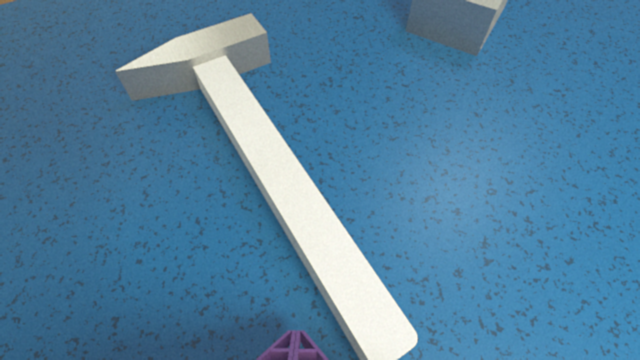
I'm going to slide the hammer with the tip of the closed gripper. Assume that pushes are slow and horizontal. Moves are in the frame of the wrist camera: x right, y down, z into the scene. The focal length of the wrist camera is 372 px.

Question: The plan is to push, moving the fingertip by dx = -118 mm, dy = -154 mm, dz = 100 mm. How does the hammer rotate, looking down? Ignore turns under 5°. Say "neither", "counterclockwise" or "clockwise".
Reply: clockwise
